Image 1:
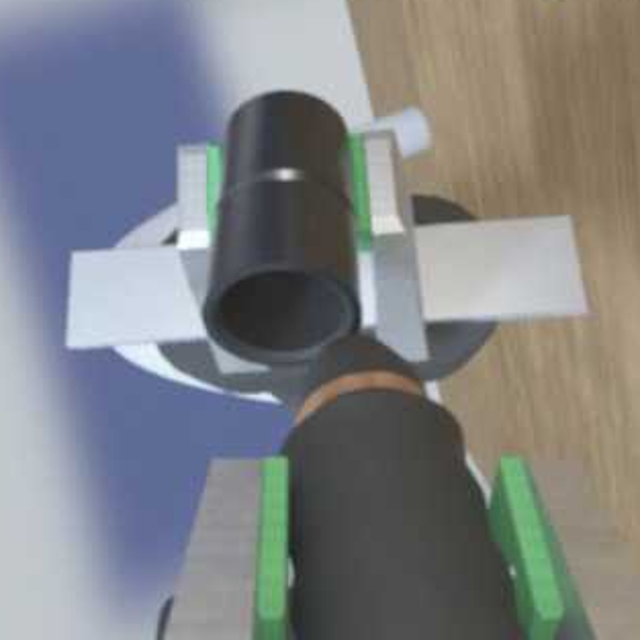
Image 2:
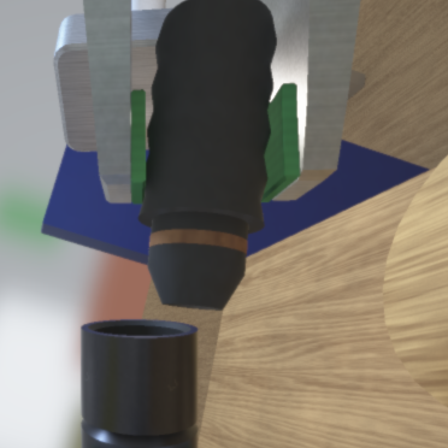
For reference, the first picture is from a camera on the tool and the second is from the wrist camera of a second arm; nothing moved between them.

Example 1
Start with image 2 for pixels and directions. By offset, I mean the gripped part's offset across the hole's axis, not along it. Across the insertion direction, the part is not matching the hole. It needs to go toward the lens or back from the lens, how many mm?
Back from the lens, 3.1 mm.
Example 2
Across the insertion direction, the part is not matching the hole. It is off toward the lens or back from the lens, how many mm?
Toward the lens, 3.1 mm.
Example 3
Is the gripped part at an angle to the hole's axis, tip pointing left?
yes
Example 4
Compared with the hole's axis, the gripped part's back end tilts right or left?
right
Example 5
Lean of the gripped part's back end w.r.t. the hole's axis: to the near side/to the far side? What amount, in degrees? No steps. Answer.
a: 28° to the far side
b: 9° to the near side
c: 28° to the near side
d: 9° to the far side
d
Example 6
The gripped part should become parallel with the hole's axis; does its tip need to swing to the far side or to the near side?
far side
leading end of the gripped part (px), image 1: (351, 363)
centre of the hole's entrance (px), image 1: (282, 318)
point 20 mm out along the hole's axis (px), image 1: (278, 470)
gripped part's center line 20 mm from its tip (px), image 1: (382, 508)
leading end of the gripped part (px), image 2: (191, 307)
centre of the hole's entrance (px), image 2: (138, 327)
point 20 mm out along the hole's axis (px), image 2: (138, 211)
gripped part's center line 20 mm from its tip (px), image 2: (202, 188)
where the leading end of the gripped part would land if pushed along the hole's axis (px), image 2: (191, 331)
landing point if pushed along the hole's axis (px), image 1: (350, 336)
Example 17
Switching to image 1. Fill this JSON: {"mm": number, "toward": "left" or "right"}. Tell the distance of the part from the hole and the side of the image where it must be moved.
{"mm": 8.5, "toward": "left"}
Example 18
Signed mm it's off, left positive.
-8.5 mm
